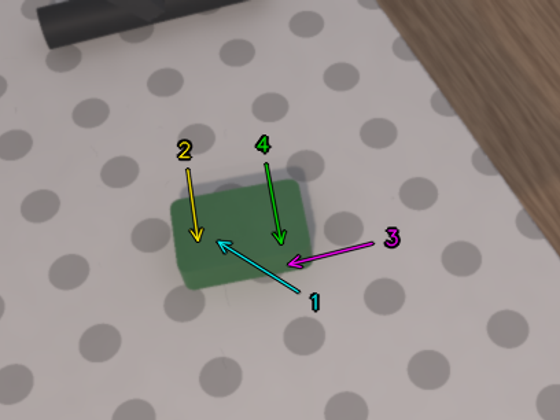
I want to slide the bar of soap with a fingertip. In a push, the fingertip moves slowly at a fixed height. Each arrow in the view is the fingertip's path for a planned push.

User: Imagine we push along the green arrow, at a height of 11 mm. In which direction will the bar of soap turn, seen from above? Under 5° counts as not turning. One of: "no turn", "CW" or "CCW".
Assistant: CW
